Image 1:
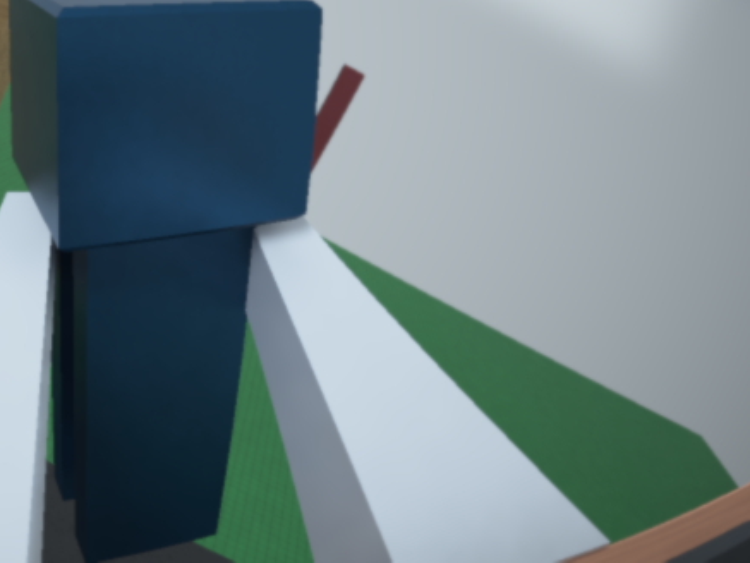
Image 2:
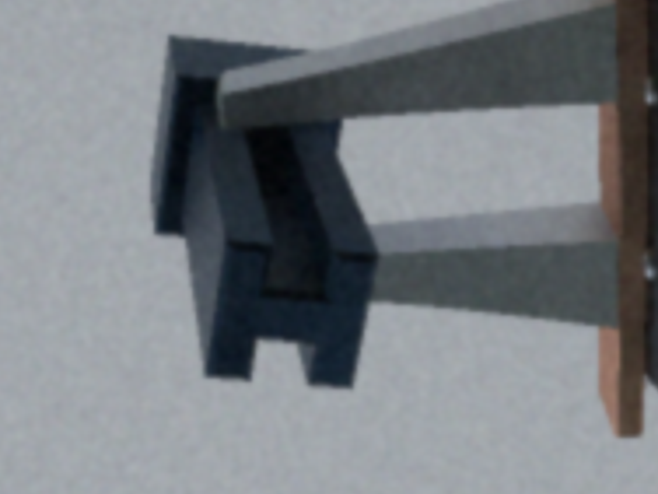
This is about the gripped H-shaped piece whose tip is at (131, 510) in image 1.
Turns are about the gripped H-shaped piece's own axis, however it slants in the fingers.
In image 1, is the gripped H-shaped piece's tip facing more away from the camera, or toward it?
Away

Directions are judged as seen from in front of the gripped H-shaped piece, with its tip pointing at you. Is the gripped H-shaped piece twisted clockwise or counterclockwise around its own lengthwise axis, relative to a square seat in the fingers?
Clockwise

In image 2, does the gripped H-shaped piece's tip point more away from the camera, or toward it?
Toward

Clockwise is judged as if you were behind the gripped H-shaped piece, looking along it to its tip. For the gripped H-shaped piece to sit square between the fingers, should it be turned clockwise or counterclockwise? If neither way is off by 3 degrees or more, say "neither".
Clockwise

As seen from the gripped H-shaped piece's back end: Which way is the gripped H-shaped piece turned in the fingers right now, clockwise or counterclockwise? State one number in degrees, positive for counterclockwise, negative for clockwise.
15
